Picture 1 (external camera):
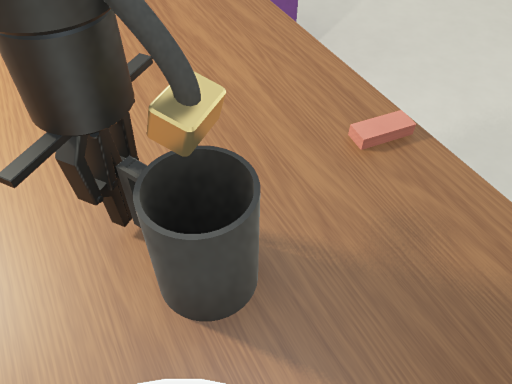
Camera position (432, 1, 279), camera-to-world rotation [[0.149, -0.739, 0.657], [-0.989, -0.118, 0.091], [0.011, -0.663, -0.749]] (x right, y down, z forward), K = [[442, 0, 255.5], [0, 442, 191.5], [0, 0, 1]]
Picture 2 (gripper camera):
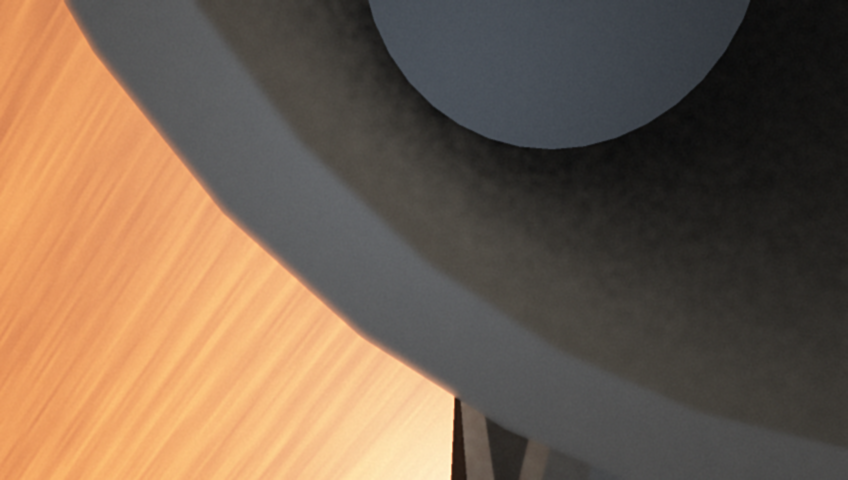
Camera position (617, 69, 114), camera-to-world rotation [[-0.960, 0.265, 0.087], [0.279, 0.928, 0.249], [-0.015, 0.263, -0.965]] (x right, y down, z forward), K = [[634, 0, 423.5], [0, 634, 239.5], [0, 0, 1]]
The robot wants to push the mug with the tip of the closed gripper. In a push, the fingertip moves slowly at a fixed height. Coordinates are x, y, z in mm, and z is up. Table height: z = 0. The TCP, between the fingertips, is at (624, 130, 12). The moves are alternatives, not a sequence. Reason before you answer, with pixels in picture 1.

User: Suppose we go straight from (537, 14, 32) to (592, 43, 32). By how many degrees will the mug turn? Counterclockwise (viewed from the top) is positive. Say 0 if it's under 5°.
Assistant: Center of mass: (196, 237)
Path: (257, 339) to (225, 253)
Looking along the push, its line passes 16 mm right of the center of mass.
Pushing on the right turns it counterclockwise.
Answer: 37

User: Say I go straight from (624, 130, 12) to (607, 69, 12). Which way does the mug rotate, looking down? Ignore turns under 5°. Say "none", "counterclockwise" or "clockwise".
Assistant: Center of mass: (196, 237)
Path: (123, 218) to (196, 247)
Looking along the push, its line passes 9 mm left of the center of mass.
Pushing on the left turns it clockwise.
Answer: clockwise
